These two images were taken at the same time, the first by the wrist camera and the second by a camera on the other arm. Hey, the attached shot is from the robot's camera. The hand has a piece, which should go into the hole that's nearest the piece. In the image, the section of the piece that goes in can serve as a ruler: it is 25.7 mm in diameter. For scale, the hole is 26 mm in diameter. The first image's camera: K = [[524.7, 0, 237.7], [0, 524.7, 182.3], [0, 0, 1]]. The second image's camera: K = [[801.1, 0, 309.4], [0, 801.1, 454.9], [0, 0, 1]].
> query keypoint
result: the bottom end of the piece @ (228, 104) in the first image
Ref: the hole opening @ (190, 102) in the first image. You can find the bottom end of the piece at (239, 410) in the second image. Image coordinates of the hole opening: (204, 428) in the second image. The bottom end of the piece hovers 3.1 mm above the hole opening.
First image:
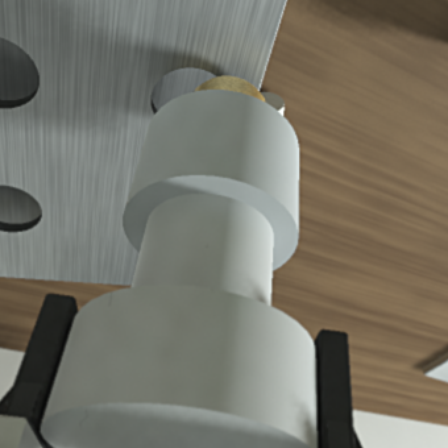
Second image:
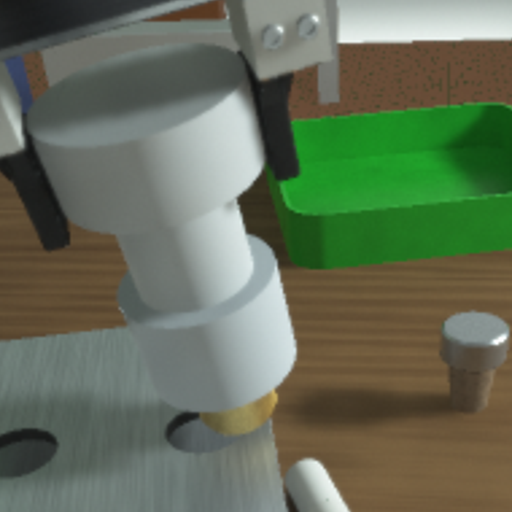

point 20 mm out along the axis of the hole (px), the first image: (191, 139)
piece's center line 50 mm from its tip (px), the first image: (211, 226)
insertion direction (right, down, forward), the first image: [-0.09, -0.68, 0.73]
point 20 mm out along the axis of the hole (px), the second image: (196, 377)
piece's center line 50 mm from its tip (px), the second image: (198, 284)
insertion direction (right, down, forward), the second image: [0.05, 0.78, 0.62]
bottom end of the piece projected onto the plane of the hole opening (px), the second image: (240, 417)
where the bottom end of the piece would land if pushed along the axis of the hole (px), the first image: (228, 98)
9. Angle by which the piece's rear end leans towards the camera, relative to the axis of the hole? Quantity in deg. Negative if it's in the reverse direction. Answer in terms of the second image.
7
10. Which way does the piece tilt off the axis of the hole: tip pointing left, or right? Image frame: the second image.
right
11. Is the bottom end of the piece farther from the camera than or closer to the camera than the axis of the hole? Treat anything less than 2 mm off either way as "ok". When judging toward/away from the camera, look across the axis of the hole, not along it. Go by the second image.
farther
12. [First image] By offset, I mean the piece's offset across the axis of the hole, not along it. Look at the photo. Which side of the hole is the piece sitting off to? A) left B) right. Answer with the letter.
B
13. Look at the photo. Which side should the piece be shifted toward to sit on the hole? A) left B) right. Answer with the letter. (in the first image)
A
